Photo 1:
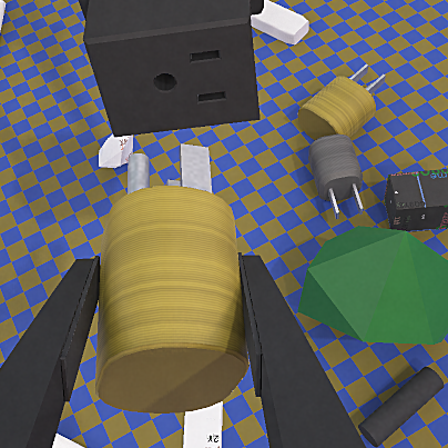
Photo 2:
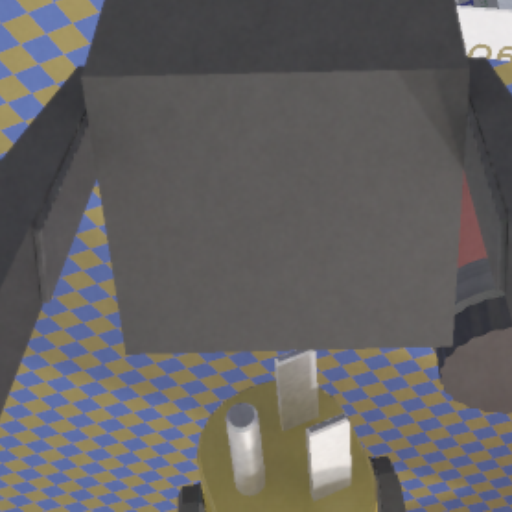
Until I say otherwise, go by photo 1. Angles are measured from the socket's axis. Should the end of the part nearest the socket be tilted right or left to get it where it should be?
right
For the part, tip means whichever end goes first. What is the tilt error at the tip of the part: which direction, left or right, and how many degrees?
Left, 2°
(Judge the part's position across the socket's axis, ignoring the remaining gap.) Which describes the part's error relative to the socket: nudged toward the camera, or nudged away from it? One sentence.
It's nudged away from the camera.
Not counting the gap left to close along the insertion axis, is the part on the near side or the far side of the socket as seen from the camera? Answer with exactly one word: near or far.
far
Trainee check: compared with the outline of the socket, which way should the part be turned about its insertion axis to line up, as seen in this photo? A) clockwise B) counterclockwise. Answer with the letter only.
B
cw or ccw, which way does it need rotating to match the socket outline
ccw
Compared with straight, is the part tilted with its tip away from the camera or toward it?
It's tilted with its tip toward the camera.
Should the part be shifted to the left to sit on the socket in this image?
No
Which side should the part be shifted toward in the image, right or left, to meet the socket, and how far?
Right, 5.6 mm
